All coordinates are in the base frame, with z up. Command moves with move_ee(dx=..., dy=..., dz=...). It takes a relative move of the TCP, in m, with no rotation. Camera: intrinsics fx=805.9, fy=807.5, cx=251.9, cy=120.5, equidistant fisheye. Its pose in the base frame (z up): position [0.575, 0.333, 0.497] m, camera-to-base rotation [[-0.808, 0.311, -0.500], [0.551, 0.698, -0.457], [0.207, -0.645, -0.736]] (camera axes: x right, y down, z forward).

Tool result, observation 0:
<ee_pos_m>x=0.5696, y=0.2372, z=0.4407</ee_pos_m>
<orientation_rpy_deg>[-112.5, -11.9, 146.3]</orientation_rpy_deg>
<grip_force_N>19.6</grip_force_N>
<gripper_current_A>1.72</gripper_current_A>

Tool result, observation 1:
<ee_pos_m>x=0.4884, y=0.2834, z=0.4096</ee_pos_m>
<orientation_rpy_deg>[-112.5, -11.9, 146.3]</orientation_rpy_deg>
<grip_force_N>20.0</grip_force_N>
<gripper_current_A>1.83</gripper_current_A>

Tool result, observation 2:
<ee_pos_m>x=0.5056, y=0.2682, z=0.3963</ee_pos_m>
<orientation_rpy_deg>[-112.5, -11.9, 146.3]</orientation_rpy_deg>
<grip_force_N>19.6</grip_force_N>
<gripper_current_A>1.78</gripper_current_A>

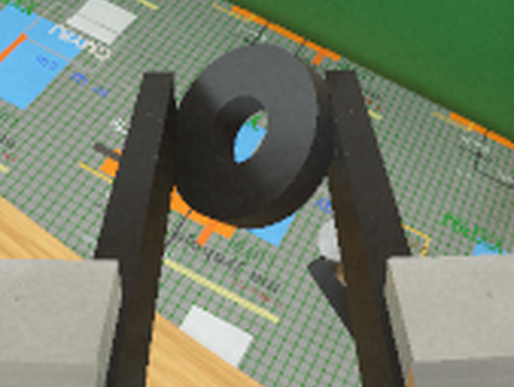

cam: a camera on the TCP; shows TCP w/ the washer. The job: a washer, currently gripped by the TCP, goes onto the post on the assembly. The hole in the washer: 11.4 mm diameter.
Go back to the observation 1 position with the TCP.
move_ee(dx=-0.0172, dy=0.0152, dz=0.0133)
